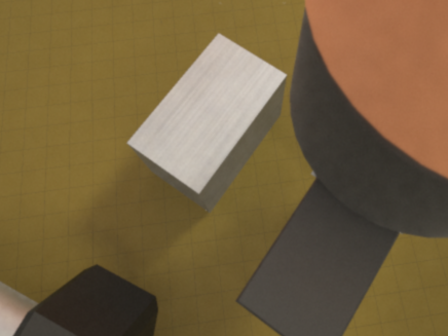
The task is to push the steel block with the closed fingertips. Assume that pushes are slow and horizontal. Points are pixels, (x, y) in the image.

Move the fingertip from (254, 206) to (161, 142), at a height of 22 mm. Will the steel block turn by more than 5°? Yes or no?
Yes
